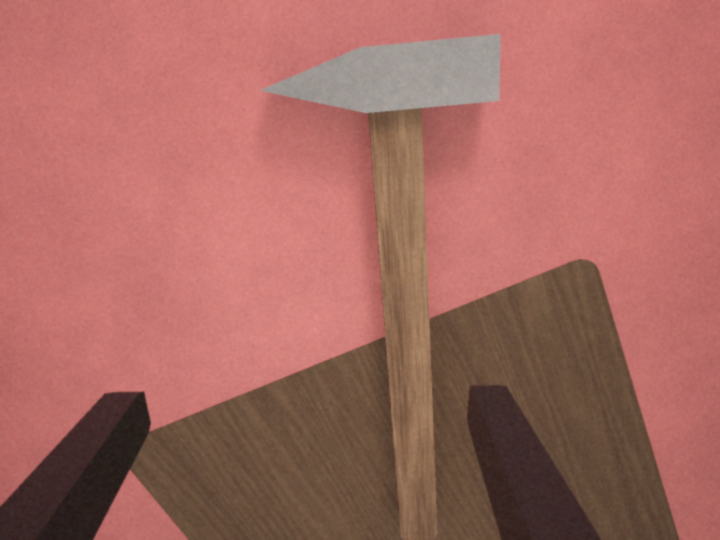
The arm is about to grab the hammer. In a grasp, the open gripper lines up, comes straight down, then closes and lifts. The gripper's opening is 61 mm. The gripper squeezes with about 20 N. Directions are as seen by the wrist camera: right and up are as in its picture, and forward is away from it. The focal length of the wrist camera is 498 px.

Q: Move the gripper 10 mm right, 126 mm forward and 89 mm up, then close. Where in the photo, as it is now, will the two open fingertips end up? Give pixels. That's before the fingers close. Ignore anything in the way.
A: (292, 127) and (429, 125)

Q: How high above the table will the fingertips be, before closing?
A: 10 mm

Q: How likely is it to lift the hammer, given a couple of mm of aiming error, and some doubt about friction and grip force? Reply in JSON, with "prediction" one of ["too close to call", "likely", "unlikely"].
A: {"prediction": "likely"}
